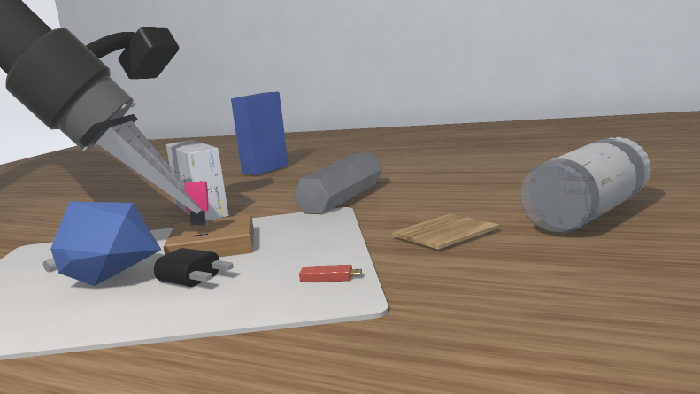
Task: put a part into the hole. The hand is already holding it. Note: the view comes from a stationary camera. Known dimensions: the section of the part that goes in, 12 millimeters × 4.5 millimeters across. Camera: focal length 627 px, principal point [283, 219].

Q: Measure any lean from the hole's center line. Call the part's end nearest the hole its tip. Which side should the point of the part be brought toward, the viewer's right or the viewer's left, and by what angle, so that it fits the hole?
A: The viewer's right, 6°

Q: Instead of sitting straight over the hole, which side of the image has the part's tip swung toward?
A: Left
